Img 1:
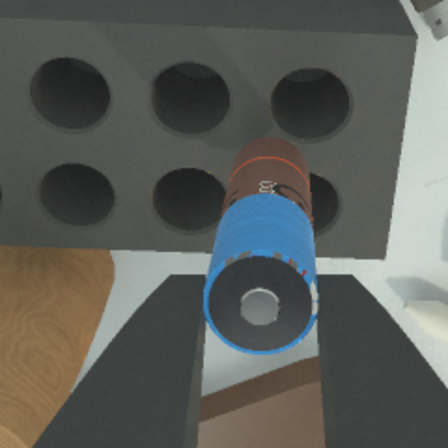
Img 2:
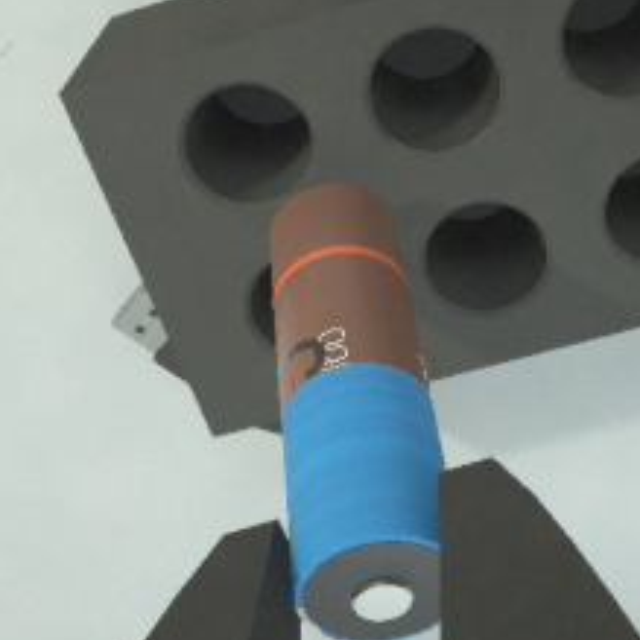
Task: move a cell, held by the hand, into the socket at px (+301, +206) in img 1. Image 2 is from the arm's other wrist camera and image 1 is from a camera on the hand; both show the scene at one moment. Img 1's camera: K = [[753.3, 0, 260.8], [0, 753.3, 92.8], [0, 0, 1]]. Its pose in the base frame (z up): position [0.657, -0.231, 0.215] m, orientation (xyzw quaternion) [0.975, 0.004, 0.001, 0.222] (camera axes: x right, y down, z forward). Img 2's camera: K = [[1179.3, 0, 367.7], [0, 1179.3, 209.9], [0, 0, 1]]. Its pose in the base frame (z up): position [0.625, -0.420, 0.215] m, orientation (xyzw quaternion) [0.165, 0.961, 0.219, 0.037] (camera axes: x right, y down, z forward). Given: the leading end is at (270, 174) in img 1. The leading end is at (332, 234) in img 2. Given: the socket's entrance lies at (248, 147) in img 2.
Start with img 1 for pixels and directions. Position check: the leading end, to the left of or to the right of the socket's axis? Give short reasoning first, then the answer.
Leading end at (270, 174), socket at (301, 206)
Gap along the axis ≈ 8.4 mm
Pushed straight in, it lands at (269, 158)
Its miss has a component of 29.3 px to the left
Scale that way ≈ 3.51 px/mm
Offset = 29.3 / 3.51 = 8.3 mm
=> left

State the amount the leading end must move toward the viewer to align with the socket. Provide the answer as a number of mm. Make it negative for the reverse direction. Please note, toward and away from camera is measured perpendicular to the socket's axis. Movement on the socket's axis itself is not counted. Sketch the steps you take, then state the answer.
Img 1: leading end at (270, 174), socket at (301, 206)
Img 2: leading end at (332, 234), socket at (248, 147)
Let g be the gap along the axis, d the offset away from img 1's camera, and s the offset to the right in img 1
s ≈ -8.4 mm
In img 1 it looks -9.2 mm out along the axis: 0.56 g + 0.83 d + 0.03 s = -9.2
In img 2 it looks 10.6 mm out along the axis: 0.4 g - 0.72 d + 0.57 s = 10.6
Solving: g = 8.6 mm, d = -16.6 mm
=> -16.6

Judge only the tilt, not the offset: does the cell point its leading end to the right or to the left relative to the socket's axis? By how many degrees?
right, 1°

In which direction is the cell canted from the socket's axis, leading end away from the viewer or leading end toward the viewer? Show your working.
If it were straight, the cell would be seen about 32° from end-on
It's seen about 20° from end-on
Its back end leans 32 - 20 = 12° toward the viewer, so its leading end points away from the viewer
=> away
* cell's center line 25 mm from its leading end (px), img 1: (267, 209)
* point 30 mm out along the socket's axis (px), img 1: (307, 273)
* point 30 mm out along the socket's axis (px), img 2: (229, 227)
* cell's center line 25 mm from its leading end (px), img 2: (346, 336)
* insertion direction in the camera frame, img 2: [0.00, -0.43, 0.90]
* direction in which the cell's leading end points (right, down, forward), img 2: [-0.11, -0.59, 0.80]
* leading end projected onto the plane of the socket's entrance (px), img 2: (334, 211)
